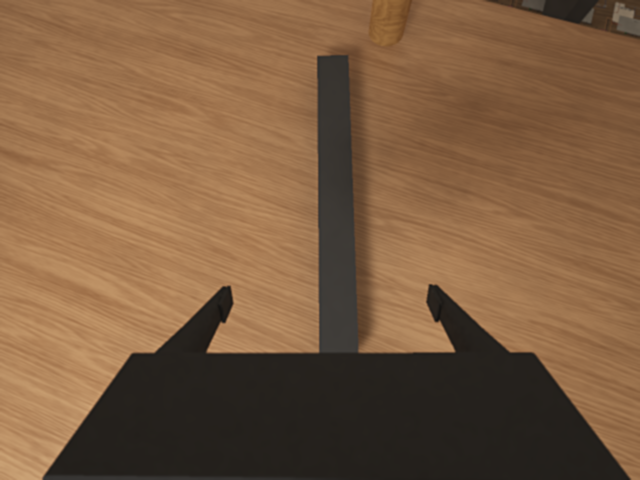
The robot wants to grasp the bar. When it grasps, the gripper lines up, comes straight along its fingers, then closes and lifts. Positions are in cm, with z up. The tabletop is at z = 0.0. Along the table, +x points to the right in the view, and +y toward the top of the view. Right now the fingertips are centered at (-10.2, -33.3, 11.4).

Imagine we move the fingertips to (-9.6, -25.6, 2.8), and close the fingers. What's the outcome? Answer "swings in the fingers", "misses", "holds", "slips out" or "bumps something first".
misses

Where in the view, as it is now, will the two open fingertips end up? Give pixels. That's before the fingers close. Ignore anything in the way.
(278, 205) and (395, 203)

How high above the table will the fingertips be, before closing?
2.8 cm

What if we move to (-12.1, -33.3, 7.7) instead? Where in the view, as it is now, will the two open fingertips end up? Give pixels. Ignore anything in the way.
(218, 298) and (375, 298)

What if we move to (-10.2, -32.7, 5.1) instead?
(260, 292) and (398, 292)

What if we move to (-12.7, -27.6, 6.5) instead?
(222, 215) and (360, 213)

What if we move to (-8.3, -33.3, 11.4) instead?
(272, 294) and (467, 292)

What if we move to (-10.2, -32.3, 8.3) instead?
(249, 282) and (409, 281)

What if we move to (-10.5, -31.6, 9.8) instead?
(237, 265) and (409, 263)

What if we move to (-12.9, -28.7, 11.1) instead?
(188, 206) and (364, 203)

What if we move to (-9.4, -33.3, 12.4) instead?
(244, 292) and (452, 291)
